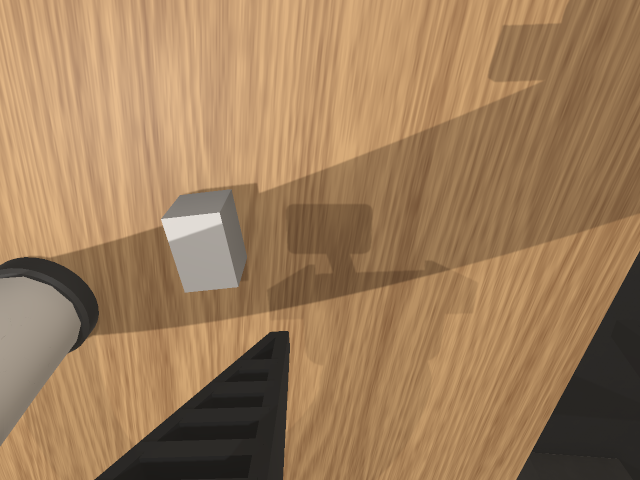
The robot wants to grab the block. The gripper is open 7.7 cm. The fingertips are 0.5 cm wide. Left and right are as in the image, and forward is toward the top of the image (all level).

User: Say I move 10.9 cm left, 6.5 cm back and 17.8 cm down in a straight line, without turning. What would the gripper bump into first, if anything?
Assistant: Nothing
